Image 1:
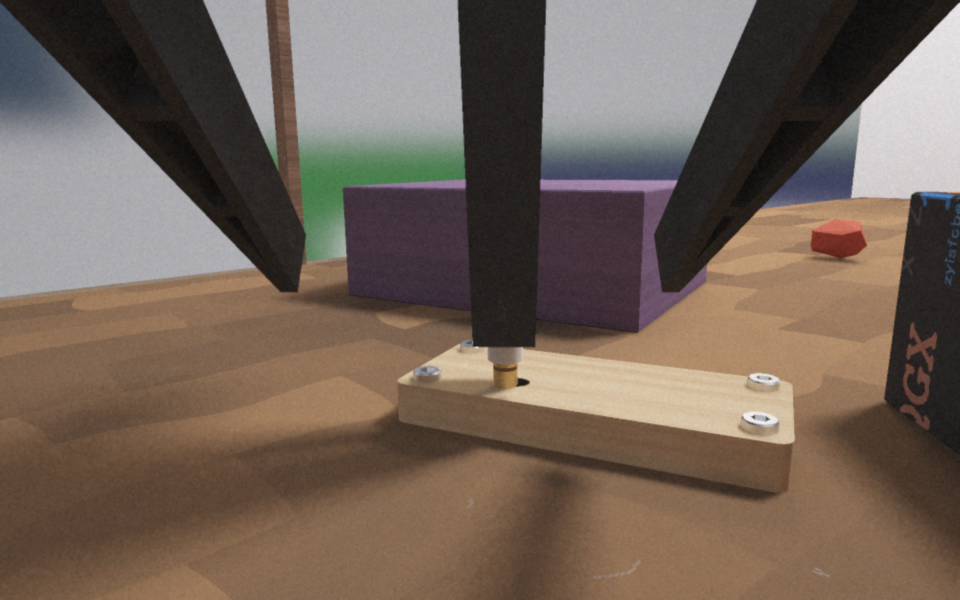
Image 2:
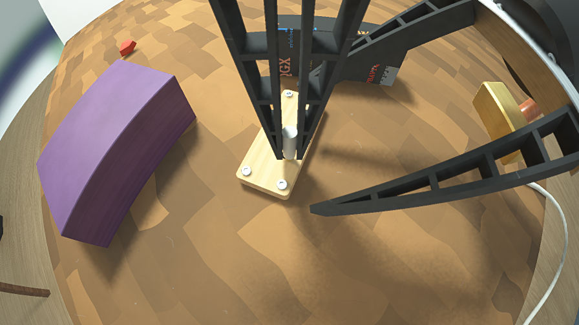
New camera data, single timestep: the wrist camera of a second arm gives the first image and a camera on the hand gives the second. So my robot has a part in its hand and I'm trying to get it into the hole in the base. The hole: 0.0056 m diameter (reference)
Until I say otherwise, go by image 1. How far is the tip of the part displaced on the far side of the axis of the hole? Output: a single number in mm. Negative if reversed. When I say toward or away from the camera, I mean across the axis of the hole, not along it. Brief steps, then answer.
Image 1: tip at (505, 384), hole at (516, 382)
Image 2: tip at (289, 158), hole at (286, 155)
Let g be the gap along the axis, d the offset away from image 1's camera, and s the offset to the right in image 1
s ≈ -2.5 mm
In image 1 it looks -0.6 mm out along the axis: 0.94 g + 0.34 d = -0.6
In image 2 it looks 2.0 mm across the axis (right is positive): -1.0 d + 0.03 s = 2.0
Solving: g = 0.1 mm, d = -2.1 mm
So: -2.1
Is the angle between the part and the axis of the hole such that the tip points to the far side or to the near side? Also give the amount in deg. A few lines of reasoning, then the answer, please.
Tip at (505, 384)
10 mm back along its center line: (505, 339)
If it were straight, that would be at (505, 339)
The difference has a component of 0.0 px to the near side
At about 1.31 px/mm, that's 0.0 / 1.31 = 0.0 mm
Its rear end leans asin(0.0 / 10) = 0° that way
So: 0°
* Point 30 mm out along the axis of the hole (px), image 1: (516, 243)
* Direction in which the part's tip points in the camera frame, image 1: [0.01, 0.98, 0.21]
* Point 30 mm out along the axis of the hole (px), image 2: (285, 126)
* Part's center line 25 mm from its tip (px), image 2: (289, 135)
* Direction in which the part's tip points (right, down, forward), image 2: [0.00, 0.45, 0.89]
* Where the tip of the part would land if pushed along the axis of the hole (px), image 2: (289, 158)
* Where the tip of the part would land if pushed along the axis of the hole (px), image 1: (505, 385)
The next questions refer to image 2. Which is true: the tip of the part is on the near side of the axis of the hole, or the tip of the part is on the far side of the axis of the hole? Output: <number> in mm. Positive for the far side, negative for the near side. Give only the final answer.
-2.5
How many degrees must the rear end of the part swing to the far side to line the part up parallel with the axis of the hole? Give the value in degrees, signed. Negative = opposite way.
0
